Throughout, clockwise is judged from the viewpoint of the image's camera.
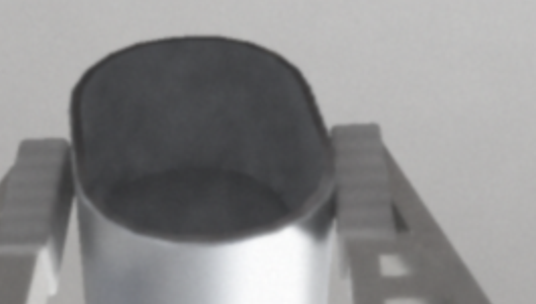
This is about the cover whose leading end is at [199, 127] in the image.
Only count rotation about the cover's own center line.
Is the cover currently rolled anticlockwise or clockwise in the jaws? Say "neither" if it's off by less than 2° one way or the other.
anticlockwise
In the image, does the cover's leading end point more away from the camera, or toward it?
toward
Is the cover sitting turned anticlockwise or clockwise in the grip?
anticlockwise
